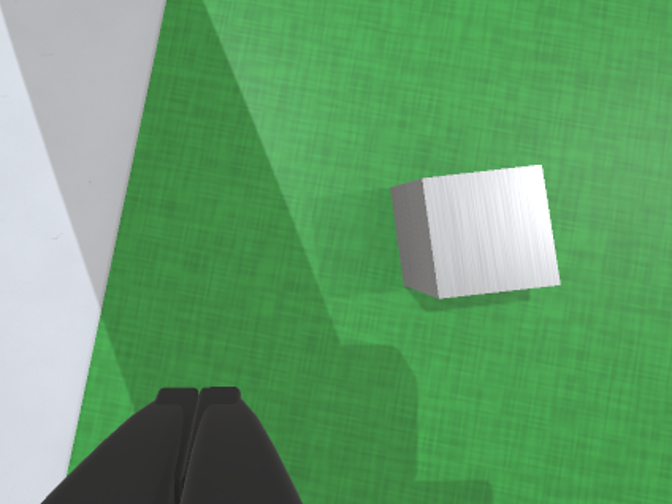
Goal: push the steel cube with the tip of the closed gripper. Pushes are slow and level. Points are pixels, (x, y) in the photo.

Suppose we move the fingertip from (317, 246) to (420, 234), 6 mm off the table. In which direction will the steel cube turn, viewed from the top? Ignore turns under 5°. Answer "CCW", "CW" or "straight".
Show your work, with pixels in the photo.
In the photo, it goes mostly right.
The center of mass is at (466, 230). Projected to the push's height, it's at (450, 230).
The push's line passes through the center of mass.
Pushing right, through the center of mass, slides it with almost no turn.
Answer: straight
